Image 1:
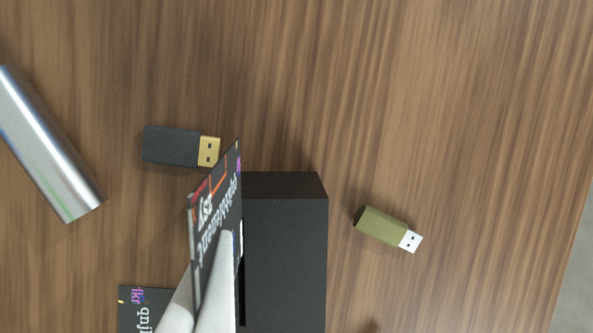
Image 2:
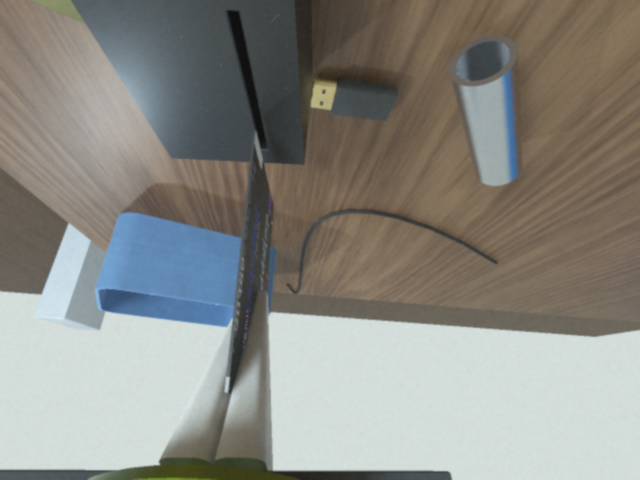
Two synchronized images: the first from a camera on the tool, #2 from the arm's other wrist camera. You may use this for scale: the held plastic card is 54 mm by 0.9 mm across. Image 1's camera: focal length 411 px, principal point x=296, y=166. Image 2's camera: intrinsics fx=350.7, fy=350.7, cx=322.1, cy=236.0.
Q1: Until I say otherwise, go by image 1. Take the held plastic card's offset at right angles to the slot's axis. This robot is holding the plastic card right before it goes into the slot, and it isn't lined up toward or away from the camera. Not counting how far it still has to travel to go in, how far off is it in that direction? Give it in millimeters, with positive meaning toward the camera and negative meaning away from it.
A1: +39 mm

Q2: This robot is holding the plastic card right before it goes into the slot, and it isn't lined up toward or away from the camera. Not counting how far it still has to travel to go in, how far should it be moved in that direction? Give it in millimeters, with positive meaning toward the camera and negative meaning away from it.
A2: -39 mm

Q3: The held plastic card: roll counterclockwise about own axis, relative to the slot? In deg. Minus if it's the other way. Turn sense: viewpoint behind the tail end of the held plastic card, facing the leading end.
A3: 0.2

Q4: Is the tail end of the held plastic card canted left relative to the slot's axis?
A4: Yes

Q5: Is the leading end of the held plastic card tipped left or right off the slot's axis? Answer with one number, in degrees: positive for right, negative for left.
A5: 2.4

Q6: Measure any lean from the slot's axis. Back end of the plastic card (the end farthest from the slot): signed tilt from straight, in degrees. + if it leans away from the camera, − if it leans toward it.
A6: 1.6°

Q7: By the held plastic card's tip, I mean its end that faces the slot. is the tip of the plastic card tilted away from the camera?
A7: no

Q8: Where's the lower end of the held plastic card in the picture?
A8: x=240, y=196

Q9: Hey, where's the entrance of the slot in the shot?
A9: x=241, y=274

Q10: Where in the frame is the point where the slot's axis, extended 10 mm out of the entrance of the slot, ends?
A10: x=239, y=284

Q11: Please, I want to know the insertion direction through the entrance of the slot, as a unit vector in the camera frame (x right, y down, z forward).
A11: [-0.05, -0.21, 0.98]

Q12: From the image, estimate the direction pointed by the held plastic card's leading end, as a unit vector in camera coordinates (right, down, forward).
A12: [0.00, -0.23, 0.97]

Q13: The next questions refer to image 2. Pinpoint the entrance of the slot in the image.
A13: x=251, y=96

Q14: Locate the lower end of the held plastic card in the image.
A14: x=265, y=173

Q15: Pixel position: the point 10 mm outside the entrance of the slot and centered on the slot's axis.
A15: x=247, y=120

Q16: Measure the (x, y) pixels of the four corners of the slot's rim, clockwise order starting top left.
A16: x=226, y=11, x=238, y=12, x=267, y=149, x=260, y=149

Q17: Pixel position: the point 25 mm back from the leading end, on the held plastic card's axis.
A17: x=260, y=226

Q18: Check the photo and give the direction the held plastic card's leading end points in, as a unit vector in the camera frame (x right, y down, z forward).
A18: [0.00, -0.91, 0.42]

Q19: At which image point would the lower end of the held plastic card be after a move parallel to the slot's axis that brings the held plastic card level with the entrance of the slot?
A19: x=266, y=166

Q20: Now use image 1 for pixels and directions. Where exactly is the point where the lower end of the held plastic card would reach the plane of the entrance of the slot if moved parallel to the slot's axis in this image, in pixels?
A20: x=241, y=194

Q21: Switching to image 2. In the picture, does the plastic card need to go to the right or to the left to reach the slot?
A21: It needs to go to the left.
